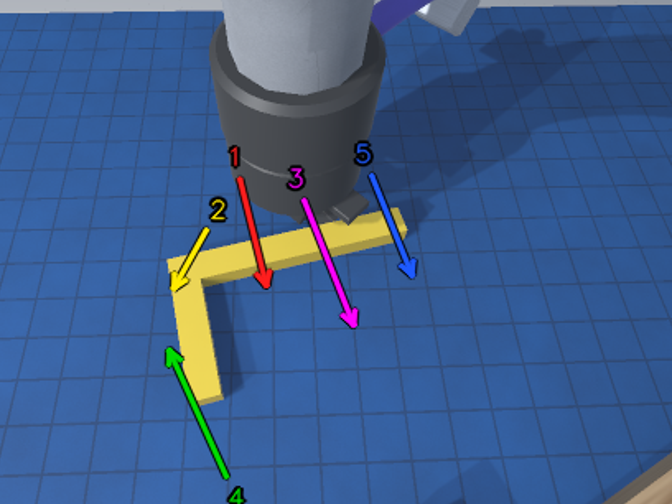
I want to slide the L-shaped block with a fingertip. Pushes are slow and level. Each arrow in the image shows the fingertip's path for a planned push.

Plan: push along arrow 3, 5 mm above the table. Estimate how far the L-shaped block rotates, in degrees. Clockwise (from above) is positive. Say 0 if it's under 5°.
45

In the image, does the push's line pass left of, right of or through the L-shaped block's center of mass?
Right of it

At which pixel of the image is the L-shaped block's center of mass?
(262, 276)

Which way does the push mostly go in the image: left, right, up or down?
down
